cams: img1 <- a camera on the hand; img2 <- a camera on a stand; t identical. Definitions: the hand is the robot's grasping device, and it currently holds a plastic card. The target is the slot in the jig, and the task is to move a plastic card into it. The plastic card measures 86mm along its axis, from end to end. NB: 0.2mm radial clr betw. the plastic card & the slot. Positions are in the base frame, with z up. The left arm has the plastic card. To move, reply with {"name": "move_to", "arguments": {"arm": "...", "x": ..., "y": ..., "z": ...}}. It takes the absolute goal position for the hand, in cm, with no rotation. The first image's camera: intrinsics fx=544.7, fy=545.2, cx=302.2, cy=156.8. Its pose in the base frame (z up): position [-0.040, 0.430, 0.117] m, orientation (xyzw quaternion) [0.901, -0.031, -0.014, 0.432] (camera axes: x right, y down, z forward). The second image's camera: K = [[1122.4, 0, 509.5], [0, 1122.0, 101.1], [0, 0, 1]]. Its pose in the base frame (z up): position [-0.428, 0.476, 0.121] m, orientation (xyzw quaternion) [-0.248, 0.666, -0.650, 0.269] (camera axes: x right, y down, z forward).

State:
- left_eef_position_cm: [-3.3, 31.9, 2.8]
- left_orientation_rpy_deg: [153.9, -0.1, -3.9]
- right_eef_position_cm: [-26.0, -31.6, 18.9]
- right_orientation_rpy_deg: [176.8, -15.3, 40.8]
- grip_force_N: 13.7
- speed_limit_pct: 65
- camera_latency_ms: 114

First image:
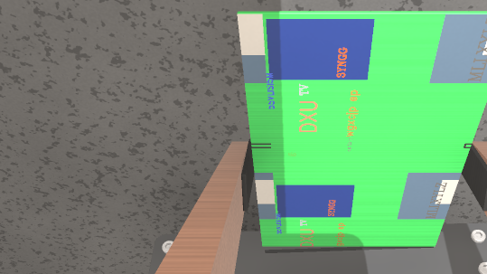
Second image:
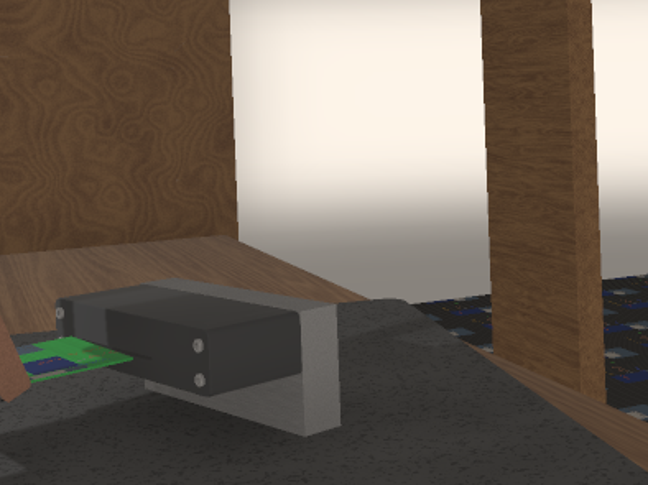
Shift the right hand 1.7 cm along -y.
{"name": "move_to", "arguments": {"arm": "right", "x": -26.0, "y": -33.3, "z": 18.9}}
